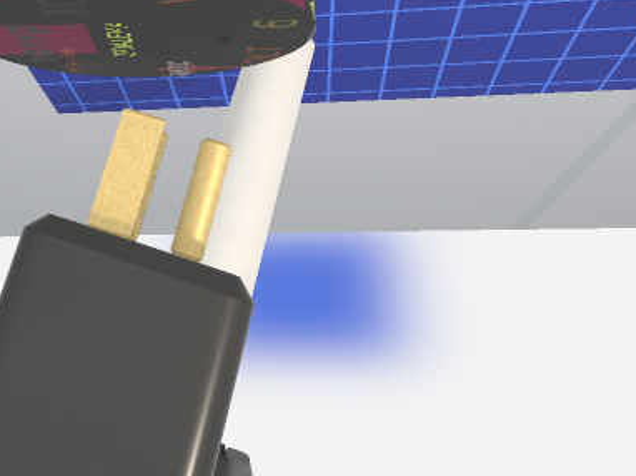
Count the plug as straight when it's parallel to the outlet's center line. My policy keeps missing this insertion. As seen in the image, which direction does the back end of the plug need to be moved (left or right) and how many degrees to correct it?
Right, 18 degrees
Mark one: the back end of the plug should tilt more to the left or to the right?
right
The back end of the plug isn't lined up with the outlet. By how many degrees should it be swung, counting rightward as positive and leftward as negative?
+18°
